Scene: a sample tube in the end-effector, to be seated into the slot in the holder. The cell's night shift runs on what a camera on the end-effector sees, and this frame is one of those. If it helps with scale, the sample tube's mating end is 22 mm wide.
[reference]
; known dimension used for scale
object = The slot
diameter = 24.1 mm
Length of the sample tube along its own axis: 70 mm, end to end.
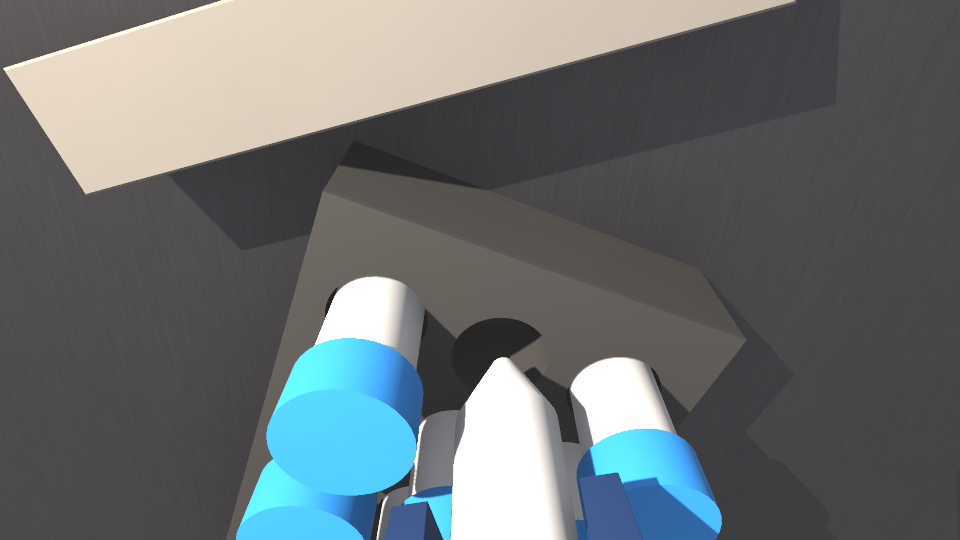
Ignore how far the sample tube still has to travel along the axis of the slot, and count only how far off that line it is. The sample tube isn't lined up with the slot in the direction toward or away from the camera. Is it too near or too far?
Too far

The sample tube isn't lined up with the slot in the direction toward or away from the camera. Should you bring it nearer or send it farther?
Nearer

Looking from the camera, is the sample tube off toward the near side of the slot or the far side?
Far side

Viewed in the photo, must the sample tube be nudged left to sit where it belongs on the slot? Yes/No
Yes

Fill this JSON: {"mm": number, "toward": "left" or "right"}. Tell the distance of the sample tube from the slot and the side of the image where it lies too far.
{"mm": 0.7, "toward": "right"}
